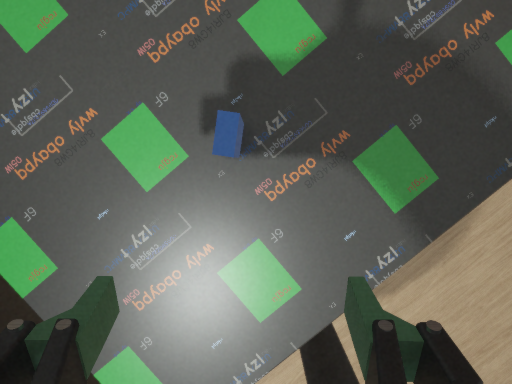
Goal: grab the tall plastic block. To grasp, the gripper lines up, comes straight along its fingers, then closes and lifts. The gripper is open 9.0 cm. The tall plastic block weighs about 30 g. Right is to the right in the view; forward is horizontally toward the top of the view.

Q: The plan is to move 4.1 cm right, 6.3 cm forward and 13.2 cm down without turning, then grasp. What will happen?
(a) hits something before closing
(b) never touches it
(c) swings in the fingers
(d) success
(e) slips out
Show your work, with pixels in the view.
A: Open fingertips: (237, 144) and (361, 144)
Their height above the table: 5.5 cm
Way in: a finger hits the tall plastic block at (233, 157).
Answer: a

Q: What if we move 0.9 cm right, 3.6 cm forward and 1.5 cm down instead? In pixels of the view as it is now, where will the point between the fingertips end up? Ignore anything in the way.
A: (253, 198)

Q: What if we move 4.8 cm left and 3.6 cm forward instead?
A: (106, 202)

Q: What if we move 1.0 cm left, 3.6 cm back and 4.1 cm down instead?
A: (217, 334)

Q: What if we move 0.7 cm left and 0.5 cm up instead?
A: (212, 299)

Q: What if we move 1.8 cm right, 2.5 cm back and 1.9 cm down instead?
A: (274, 332)

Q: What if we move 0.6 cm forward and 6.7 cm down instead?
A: (239, 242)
